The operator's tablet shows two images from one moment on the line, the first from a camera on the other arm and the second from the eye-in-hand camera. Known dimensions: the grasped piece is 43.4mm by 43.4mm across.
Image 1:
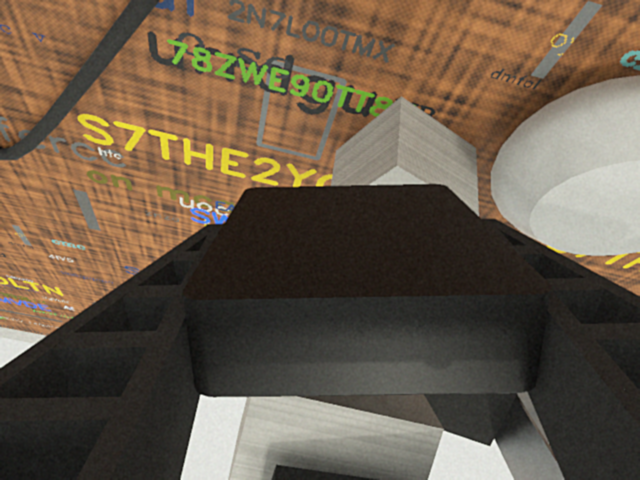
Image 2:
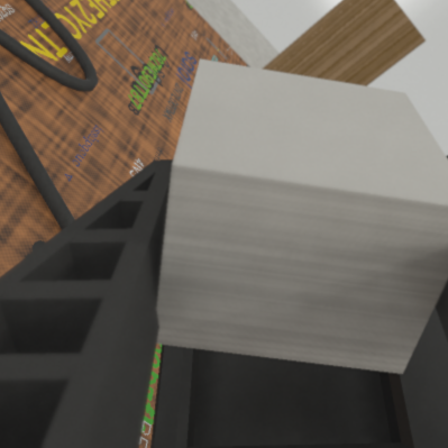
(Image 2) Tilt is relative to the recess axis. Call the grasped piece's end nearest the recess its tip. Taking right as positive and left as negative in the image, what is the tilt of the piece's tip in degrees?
-11°
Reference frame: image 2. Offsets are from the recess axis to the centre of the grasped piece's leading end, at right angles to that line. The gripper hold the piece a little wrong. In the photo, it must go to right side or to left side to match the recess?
Right side
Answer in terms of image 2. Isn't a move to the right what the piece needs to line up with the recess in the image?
Yes
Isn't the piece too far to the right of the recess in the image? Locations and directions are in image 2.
No
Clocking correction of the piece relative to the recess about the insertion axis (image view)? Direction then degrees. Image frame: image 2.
CCW 2 deg
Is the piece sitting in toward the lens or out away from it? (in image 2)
out
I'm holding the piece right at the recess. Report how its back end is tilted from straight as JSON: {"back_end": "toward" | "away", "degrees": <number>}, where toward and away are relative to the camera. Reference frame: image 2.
{"back_end": "away", "degrees": 17}
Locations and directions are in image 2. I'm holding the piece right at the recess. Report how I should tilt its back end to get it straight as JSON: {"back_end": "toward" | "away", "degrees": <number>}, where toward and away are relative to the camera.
{"back_end": "toward", "degrees": 17}
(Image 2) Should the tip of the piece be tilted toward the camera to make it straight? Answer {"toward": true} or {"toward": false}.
{"toward": false}
